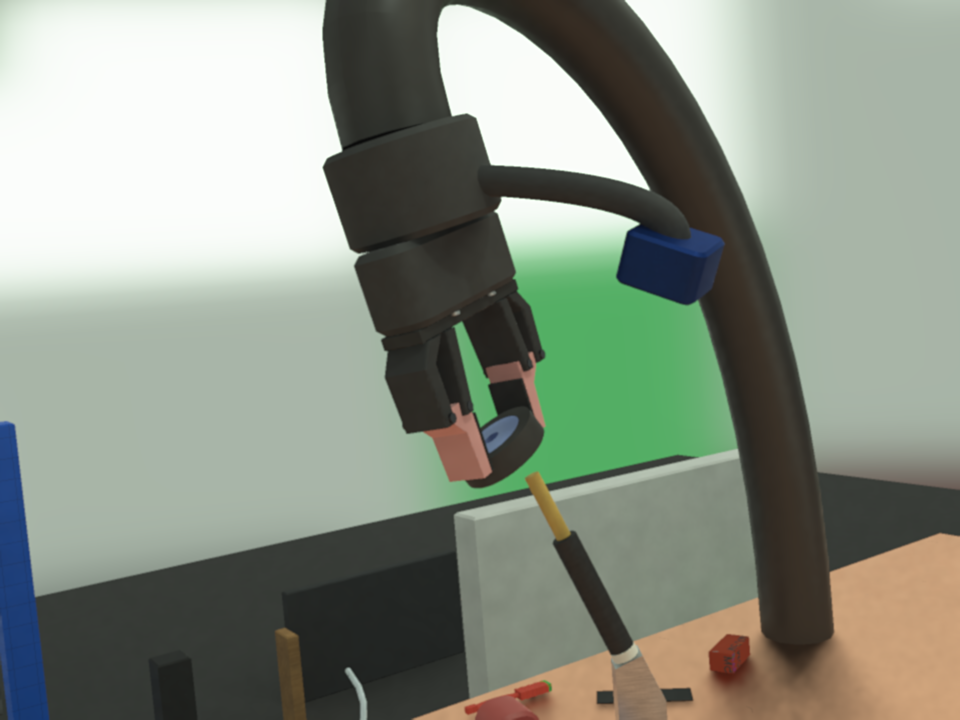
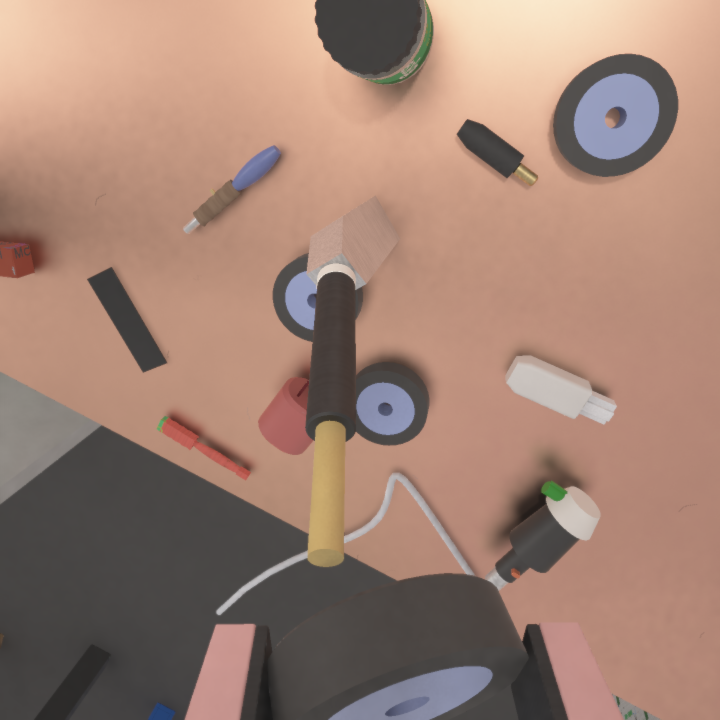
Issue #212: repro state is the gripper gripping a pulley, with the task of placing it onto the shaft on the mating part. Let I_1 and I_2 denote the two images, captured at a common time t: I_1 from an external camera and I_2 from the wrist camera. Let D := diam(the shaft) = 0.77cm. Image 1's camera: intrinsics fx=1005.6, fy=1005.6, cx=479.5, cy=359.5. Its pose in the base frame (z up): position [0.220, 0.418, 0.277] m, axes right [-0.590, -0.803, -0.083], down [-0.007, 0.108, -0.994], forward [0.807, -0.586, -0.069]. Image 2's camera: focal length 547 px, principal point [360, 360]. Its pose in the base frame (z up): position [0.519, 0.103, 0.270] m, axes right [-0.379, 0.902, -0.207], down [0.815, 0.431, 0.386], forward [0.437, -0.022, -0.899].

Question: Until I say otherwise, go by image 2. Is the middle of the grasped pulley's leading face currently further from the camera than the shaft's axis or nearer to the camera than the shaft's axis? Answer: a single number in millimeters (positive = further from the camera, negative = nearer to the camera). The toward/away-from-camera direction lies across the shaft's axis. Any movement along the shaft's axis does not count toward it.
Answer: -0.4
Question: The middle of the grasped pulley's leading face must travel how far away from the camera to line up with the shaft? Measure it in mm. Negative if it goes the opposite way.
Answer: 0.4
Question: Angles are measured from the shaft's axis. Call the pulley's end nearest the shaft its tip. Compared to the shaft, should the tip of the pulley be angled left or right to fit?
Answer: Right.
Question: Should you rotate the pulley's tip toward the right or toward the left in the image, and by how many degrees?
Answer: Toward the right, 15°
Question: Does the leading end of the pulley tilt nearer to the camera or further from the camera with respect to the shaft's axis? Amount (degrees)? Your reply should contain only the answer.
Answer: 1 degree nearer
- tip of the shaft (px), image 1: [531, 475]
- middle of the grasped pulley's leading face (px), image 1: [506, 457]
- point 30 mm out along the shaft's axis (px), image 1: [503, 421]
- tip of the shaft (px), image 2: [325, 558]
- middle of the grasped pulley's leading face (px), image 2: [385, 633]
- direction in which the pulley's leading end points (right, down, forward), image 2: [-0.27, -0.67, 0.69]
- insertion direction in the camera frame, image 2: [-0.01, -0.67, 0.74]
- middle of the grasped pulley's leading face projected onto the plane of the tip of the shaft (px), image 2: [382, 556]
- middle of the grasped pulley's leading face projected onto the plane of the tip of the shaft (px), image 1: [521, 485]
